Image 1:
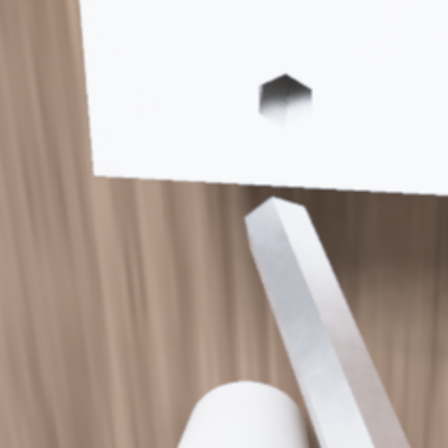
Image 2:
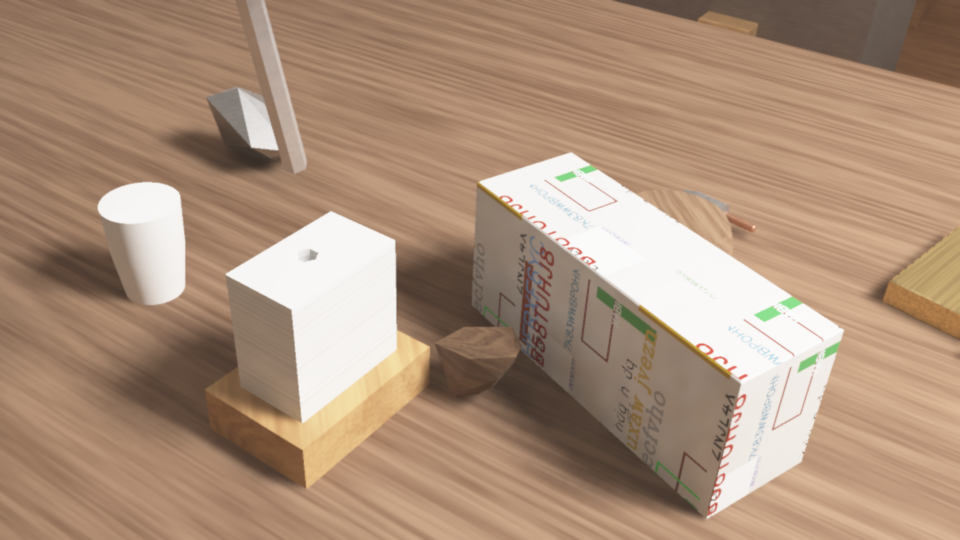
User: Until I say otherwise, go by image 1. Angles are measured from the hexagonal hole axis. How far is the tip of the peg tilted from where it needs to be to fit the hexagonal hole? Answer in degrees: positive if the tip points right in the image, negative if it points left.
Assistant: -12°
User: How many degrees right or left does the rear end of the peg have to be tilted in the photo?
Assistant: 12° left.
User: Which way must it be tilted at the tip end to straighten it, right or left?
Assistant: right
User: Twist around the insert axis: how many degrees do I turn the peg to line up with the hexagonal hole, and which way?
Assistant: 8°, clockwise
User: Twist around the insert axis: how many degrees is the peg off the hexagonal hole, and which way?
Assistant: 8°, counterclockwise
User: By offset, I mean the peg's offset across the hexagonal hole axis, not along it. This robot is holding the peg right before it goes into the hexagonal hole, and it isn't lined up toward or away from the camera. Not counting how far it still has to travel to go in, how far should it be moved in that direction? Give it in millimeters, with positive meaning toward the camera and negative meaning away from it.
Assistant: +2 mm
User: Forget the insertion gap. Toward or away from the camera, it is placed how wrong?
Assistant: Too far away from the camera
